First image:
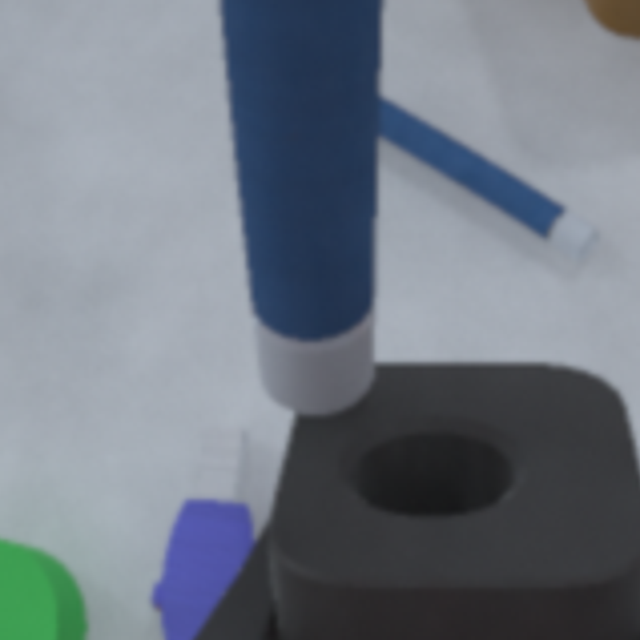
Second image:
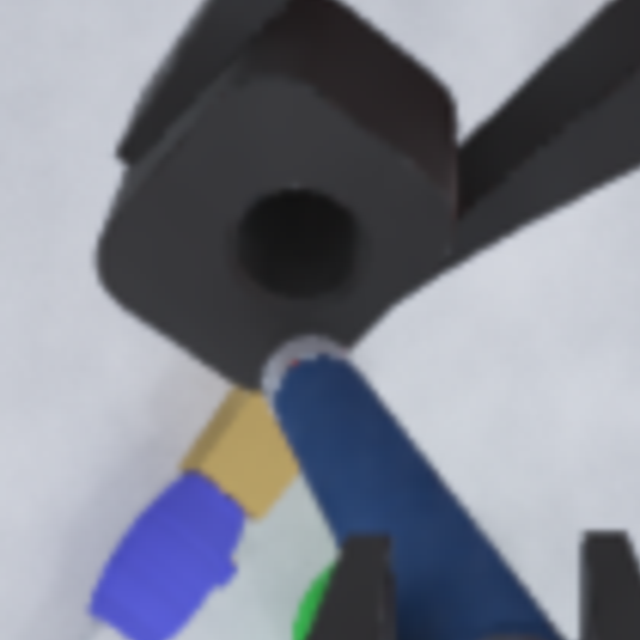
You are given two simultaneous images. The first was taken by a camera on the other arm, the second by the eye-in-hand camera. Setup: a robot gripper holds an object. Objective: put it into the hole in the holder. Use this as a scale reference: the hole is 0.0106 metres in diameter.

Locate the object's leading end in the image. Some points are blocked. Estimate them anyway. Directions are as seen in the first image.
[317, 376]

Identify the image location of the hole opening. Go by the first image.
[432, 462]

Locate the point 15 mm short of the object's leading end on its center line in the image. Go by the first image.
[309, 224]

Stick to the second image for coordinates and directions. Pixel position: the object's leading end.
[308, 380]

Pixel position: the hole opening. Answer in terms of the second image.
[297, 249]

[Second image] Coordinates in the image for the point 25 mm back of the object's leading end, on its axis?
[353, 453]

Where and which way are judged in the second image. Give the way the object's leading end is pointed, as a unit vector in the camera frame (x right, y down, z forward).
[-0.25, -0.40, 0.88]

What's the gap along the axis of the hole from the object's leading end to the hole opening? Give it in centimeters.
0.19 cm

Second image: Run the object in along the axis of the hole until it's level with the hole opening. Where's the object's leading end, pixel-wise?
[310, 368]

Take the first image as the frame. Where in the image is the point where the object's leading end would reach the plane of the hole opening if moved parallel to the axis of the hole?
[319, 399]

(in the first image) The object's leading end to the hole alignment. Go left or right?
Right

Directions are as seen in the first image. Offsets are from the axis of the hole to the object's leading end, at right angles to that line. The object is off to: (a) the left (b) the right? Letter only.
a

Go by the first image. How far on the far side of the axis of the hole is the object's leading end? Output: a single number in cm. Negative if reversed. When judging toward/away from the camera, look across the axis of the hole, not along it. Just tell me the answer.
+0.92

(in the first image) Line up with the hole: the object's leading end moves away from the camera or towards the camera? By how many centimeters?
Towards, 0.92 cm

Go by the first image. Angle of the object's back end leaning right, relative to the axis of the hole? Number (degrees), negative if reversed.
+2

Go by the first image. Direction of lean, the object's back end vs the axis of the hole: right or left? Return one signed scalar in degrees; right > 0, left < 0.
+2

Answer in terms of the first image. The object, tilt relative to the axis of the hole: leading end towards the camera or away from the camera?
Away

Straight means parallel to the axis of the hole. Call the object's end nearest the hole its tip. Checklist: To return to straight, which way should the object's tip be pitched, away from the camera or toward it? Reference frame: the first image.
The tip should be pitched 25° toward the camera.

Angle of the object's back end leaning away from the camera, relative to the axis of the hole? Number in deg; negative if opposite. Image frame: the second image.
-23

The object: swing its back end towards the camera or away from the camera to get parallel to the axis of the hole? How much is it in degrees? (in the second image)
Away, 23 degrees
